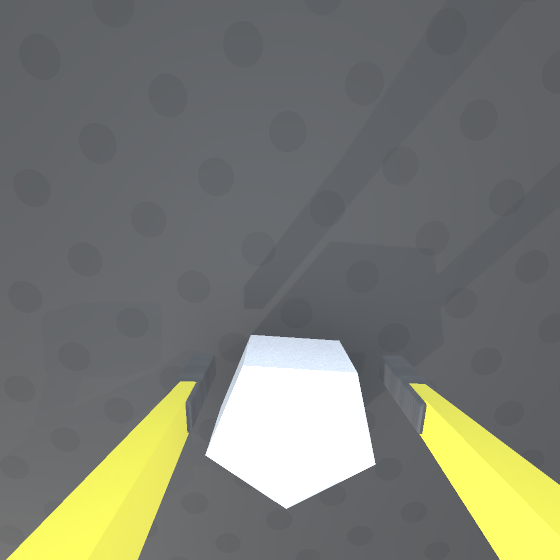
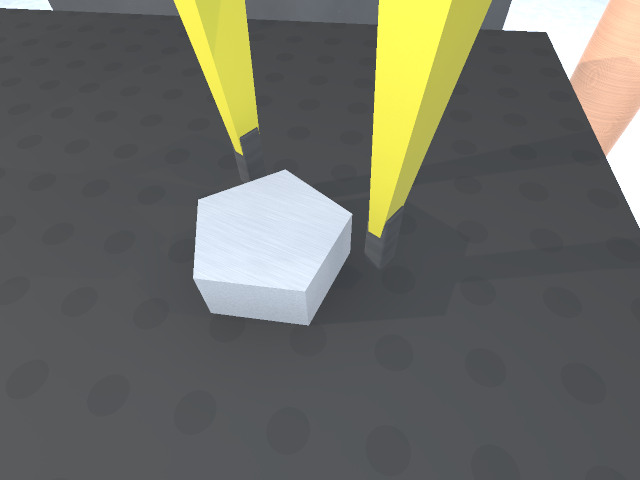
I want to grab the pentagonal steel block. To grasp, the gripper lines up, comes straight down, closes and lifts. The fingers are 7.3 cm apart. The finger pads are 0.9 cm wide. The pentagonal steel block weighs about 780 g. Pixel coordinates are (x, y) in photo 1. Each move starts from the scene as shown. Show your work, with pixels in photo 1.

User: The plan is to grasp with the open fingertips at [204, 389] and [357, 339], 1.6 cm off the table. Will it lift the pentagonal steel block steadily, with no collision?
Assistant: Way in: clear.
The fingers overlap it by 1.3 cm from their tips.
They meet a corner or a slope.
That's too steep for friction to hold.
Answer: No.

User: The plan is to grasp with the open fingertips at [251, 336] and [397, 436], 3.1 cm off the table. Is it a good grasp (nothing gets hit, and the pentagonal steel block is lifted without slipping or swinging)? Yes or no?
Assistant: Way in: clear.
Between the pads: nothing. They close 0.3 cm short of it.
Answer: No
